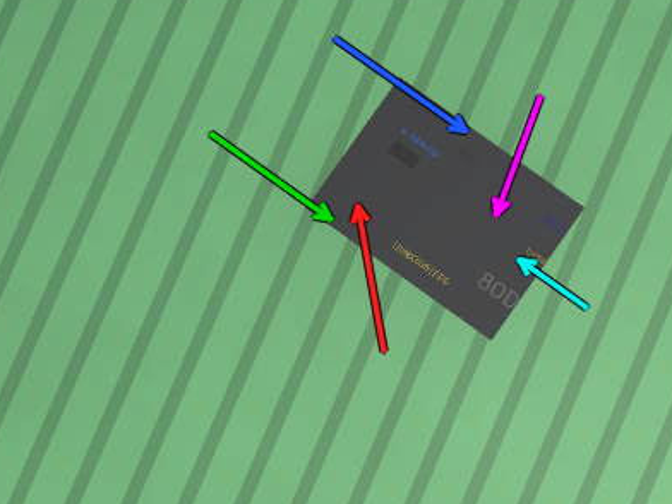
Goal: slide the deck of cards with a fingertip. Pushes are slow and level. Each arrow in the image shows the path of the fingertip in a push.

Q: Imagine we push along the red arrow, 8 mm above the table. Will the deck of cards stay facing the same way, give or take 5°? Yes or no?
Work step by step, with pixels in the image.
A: The push goes from (383, 350) to (357, 206).
In the image, it goes mostly up.
The center of mass is at (446, 206).
The push's line passes left of the center of mass.
Pushing up, left of the center of mass, turns it clockwise.
Answer: No
